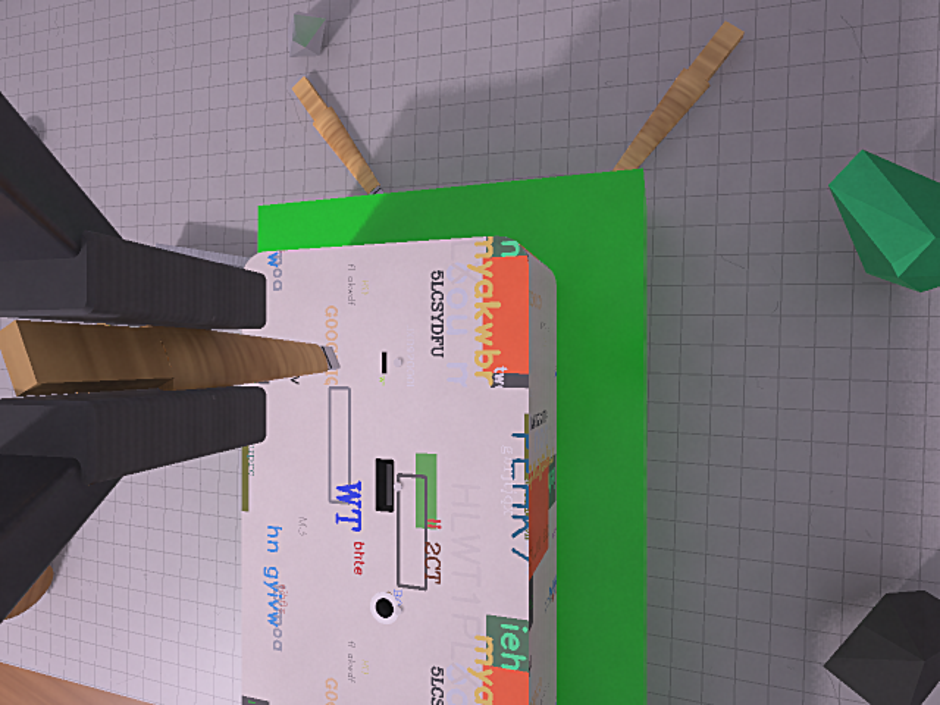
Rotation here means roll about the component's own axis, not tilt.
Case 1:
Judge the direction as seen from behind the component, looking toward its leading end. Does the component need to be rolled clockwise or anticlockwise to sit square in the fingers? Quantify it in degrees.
25.6° clockwise
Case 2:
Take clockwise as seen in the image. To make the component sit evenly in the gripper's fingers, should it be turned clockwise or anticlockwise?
clockwise
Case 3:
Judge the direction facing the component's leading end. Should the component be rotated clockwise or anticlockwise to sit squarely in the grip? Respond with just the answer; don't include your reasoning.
anticlockwise
